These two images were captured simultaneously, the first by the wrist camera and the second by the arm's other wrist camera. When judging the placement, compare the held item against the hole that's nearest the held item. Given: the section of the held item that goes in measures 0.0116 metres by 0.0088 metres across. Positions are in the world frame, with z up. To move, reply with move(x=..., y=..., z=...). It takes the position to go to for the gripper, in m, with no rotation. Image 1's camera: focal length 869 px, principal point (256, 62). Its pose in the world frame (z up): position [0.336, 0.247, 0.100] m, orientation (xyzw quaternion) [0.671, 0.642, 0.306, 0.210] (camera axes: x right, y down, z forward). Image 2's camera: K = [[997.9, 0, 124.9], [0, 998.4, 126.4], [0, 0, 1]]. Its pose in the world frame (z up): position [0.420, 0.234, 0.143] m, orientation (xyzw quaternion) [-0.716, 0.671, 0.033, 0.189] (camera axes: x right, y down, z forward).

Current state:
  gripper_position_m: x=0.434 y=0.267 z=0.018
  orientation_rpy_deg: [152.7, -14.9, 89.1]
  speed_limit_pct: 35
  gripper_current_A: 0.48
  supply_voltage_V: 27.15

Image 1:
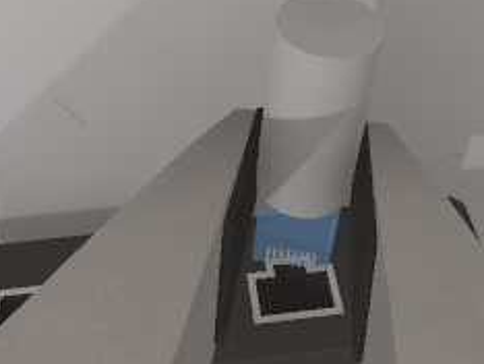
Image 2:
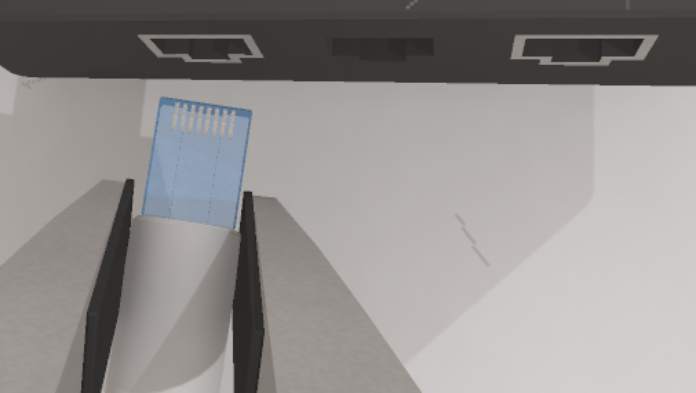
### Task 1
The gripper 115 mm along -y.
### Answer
move(x=0.434, y=0.152, z=0.018)
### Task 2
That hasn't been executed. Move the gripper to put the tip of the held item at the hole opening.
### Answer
move(x=0.441, y=0.267, z=0.022)
